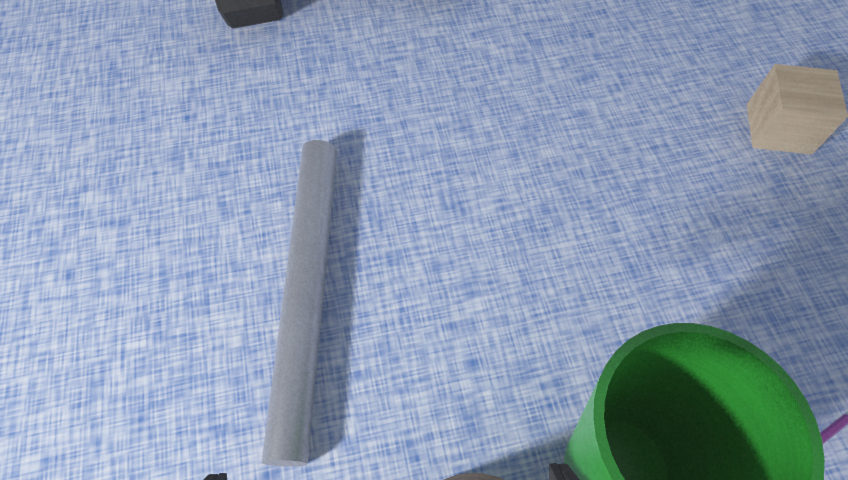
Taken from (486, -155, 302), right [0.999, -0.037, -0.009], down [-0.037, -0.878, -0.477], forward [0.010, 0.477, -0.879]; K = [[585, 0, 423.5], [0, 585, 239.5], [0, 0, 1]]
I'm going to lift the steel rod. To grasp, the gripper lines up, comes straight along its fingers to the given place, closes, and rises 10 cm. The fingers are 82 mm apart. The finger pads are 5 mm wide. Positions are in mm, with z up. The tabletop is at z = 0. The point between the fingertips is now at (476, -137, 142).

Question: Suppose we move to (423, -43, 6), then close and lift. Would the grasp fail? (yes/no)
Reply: no

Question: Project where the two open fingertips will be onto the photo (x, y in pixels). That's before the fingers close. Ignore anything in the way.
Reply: (227, 325) and (380, 321)
